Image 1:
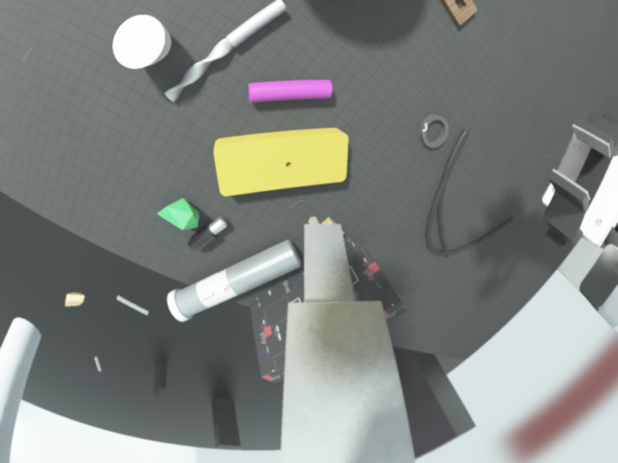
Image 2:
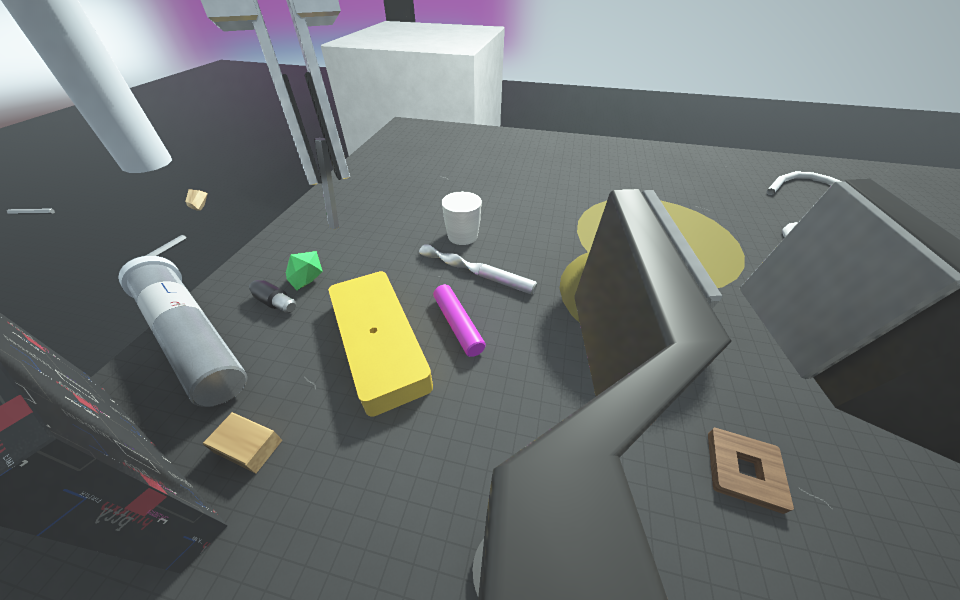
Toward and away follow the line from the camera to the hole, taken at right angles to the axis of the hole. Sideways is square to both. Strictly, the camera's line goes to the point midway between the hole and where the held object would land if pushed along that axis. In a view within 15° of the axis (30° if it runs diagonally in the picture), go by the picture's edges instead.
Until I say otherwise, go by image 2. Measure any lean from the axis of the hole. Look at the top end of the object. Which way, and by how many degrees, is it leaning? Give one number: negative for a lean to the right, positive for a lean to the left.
-9°

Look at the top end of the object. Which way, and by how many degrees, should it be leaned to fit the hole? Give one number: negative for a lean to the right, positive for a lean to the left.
+9°

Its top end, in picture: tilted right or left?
right

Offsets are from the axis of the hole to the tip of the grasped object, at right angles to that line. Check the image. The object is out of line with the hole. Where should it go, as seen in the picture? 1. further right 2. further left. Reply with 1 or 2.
1

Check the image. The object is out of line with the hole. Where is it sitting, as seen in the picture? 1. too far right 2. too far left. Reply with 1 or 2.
2

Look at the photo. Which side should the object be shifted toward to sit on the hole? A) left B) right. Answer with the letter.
B

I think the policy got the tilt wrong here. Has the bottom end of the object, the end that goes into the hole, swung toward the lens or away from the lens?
toward

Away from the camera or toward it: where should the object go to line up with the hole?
Toward it

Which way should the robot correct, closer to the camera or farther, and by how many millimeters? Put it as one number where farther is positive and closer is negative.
-2 mm

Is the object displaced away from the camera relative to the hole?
Yes
